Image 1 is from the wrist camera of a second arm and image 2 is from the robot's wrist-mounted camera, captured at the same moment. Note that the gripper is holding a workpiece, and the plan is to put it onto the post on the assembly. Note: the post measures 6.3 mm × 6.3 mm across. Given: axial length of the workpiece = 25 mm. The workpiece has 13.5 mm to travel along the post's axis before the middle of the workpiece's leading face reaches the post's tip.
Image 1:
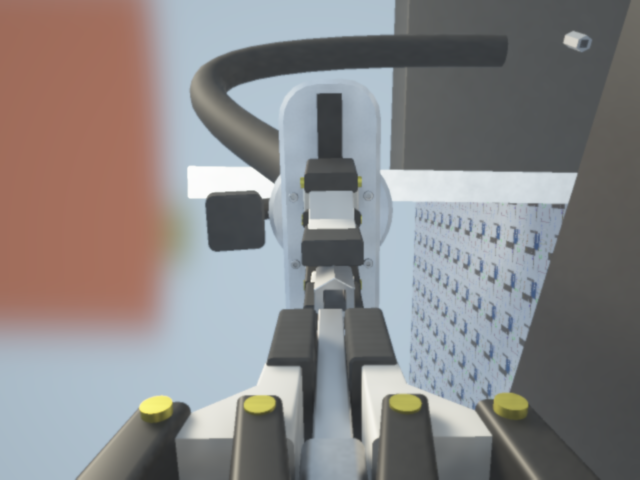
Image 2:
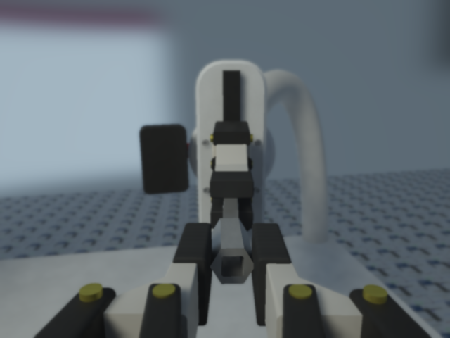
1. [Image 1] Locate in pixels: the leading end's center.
[334, 300]

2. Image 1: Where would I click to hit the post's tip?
[330, 320]

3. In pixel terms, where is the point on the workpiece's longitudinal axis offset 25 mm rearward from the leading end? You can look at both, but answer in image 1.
[333, 277]

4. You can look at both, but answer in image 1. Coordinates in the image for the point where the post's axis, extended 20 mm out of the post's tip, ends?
[330, 294]

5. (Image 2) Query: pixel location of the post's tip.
[230, 216]

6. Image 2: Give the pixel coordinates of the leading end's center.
[229, 232]

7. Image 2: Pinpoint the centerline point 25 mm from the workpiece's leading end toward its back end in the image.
[232, 265]

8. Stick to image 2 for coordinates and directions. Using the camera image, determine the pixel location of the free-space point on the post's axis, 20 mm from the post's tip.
[230, 236]

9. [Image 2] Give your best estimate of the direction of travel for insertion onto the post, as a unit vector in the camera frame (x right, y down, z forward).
[0.02, -0.22, 0.98]

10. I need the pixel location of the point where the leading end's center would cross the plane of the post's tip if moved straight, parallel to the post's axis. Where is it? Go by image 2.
[229, 219]

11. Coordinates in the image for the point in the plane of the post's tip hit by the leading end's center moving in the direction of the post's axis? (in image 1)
[335, 318]

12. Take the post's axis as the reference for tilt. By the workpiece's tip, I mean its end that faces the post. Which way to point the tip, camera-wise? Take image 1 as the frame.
Away from the camera.

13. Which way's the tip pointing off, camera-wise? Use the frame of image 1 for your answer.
Toward the camera.

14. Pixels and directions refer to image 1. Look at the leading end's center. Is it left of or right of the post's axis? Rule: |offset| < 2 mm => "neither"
neither

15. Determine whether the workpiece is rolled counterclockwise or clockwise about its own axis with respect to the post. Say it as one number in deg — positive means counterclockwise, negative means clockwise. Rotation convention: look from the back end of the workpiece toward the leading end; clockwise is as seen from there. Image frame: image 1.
0
